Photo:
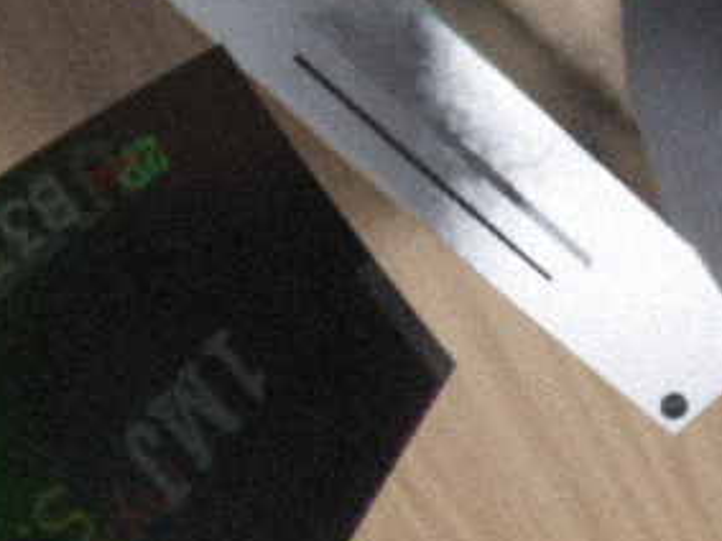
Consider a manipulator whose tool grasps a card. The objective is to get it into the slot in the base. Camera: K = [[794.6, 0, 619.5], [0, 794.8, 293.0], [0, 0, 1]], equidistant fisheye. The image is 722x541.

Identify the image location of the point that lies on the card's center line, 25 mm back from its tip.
[226, 321]
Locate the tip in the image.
[338, 210]
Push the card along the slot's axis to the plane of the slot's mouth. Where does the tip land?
[383, 170]
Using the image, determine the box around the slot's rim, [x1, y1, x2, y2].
[296, 55, 551, 280]
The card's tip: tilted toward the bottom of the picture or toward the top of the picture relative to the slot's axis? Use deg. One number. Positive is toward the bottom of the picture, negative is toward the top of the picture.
-12
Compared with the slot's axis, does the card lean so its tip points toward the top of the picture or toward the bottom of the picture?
Up
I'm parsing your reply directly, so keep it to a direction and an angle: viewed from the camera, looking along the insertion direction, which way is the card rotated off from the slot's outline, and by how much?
clockwise 16°
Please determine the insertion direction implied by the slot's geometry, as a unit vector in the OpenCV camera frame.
[-0.01, -0.38, 0.93]
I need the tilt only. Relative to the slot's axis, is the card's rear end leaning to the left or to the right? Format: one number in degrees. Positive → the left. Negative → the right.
14
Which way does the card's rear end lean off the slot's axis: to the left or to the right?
Left
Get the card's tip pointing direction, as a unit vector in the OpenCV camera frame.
[0.24, -0.55, 0.80]
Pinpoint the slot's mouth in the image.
[422, 168]
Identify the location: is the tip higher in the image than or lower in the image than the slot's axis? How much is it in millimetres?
0.2 mm lower
